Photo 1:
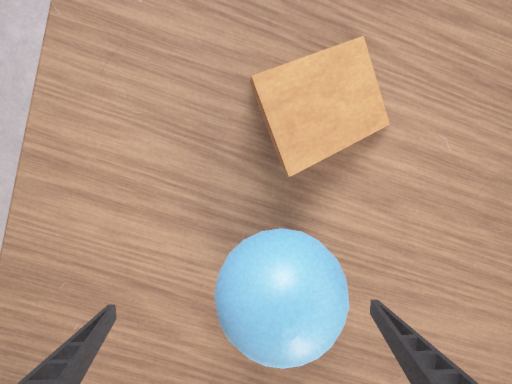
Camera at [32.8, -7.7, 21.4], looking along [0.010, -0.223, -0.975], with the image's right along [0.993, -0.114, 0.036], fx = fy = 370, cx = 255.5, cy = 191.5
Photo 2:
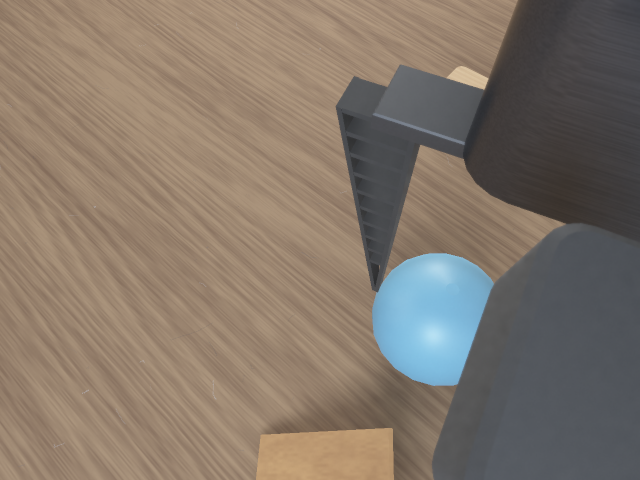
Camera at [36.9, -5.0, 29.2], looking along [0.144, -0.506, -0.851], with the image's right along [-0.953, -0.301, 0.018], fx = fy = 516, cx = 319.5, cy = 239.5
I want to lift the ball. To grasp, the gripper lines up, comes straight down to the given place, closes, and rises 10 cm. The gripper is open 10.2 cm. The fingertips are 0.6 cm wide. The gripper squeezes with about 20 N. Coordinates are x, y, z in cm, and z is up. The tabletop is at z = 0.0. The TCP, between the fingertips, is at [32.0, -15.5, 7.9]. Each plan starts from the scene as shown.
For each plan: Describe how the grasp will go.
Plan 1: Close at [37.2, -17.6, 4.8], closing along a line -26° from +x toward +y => A finger hits the ball on the way in.
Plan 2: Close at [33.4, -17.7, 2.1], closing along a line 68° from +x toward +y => It's held firmly, and lifts cleanly.
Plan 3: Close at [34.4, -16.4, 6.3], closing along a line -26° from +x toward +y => It slips out of the fingers as they lift.
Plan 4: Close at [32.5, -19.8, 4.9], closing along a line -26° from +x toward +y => It slips out as the fingers close.
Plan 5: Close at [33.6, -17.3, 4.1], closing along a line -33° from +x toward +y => It's held firmly, and lifts cleanly.
